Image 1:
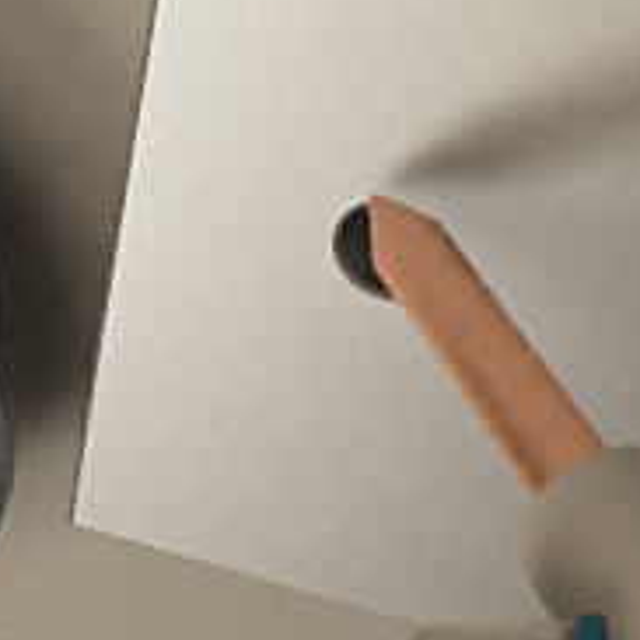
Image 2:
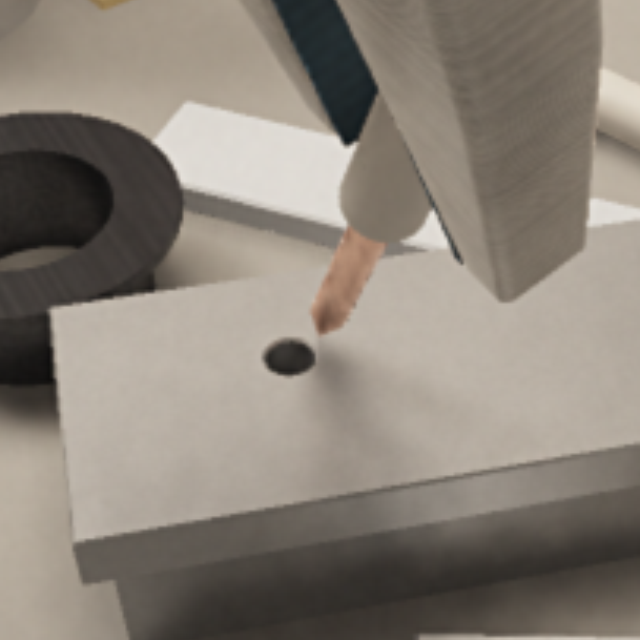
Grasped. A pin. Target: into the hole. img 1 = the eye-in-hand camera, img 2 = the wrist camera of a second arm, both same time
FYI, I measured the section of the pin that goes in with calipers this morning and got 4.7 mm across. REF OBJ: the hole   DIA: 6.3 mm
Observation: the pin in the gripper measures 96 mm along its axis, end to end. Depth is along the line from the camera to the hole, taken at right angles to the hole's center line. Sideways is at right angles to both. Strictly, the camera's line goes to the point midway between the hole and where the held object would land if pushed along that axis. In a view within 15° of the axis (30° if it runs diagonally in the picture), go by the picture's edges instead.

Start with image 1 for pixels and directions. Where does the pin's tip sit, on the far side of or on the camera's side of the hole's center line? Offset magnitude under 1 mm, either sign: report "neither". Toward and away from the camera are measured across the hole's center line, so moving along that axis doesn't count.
camera's side

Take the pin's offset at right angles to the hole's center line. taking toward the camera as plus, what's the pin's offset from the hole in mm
+4.0 mm

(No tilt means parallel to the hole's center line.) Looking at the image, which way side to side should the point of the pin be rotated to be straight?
Right

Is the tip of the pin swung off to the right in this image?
No.

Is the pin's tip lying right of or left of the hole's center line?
left

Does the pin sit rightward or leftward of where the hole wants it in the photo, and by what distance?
Leftward, 1.9 mm

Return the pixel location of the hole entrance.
(389, 252)

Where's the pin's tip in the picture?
(374, 198)

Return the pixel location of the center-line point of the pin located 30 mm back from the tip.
(556, 454)

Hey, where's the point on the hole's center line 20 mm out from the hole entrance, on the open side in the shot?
(330, 428)

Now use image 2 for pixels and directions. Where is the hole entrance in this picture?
(290, 356)

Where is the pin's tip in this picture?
(319, 334)

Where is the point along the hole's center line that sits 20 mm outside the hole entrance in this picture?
(278, 233)

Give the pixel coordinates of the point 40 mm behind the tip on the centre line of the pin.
(389, 189)

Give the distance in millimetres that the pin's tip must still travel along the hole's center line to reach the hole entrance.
1.5 mm

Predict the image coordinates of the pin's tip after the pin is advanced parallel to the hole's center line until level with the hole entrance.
(320, 342)

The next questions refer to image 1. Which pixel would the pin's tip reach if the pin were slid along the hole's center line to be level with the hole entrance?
(378, 186)

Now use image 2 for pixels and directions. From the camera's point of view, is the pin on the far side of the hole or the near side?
The far side

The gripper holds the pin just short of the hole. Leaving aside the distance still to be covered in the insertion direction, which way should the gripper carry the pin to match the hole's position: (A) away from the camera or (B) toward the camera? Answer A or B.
B
